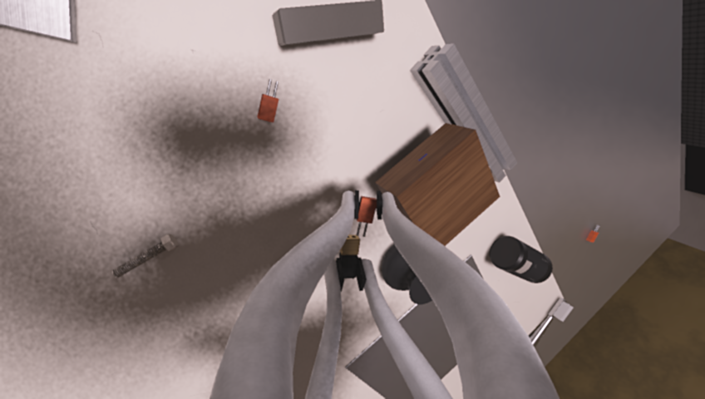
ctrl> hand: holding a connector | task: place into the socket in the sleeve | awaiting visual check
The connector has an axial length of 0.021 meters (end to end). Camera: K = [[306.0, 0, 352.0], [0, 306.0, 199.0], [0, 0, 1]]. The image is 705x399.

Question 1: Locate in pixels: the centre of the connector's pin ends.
x=360, y=235
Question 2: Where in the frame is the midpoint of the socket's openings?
x=350, y=236
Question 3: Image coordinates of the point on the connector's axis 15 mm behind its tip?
x=366, y=208
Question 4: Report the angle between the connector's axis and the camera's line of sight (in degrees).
70
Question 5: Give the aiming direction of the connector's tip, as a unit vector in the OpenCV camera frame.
[-0.20, 0.95, 0.23]
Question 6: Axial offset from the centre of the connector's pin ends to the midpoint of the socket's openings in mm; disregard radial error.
1.3 mm
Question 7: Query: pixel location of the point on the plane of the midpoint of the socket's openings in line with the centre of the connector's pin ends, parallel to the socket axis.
x=360, y=238
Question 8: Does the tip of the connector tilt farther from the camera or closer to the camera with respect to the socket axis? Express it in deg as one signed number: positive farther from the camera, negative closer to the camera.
-4
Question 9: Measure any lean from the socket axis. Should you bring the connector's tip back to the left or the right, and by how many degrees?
The right, 6°
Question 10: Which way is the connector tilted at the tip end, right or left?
Left
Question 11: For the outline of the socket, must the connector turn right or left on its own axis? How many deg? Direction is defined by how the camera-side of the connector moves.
Hard to tell from this view: somewhere between 23° left and 26° right. A closer look or another angle would help.
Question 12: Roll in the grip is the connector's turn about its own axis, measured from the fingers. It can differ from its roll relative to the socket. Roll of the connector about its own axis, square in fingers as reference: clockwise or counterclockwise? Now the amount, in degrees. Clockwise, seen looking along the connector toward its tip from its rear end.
Can't tell exactly from this view: somewhere between 16° clockwise and 34° counterclockwise. A closer look or another angle would help.
